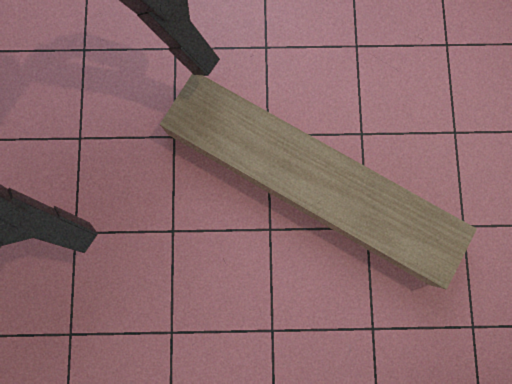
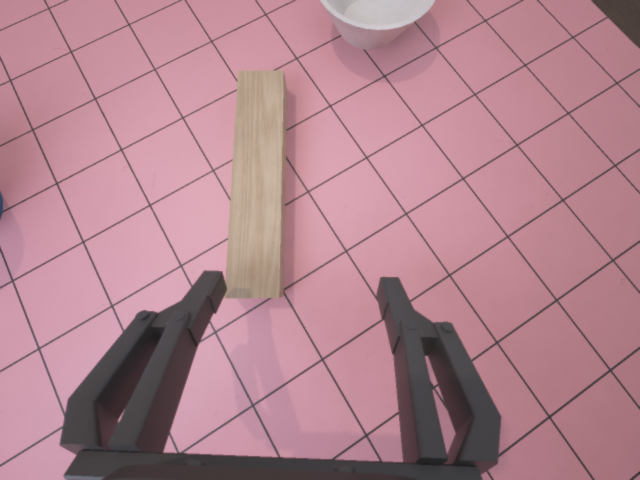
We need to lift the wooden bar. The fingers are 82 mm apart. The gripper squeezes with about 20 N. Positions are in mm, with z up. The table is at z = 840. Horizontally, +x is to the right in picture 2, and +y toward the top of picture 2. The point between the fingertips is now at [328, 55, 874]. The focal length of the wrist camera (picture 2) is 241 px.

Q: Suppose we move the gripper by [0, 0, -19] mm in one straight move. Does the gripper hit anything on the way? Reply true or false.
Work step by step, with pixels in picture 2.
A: Path of the gripper's tip: [301, 283] to [303, 283]
Height above the table: 34 mm to 14 mm
After 12 mm, a finger hits the wooden bar at [225, 288].
Answer: true

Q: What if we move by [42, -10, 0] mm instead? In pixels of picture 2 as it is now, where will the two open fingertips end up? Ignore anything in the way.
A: [302, 299] and [458, 305]
